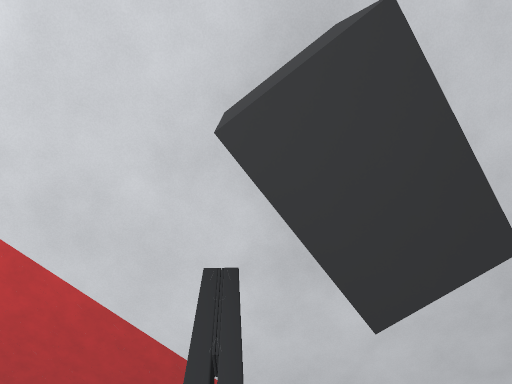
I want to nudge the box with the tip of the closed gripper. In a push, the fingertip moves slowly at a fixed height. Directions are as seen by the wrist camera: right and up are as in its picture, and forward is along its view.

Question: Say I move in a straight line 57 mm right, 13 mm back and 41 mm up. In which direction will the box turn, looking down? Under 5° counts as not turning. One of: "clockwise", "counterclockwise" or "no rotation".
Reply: no rotation

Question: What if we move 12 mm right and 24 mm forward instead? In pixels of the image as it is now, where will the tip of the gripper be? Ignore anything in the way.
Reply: (250, 267)
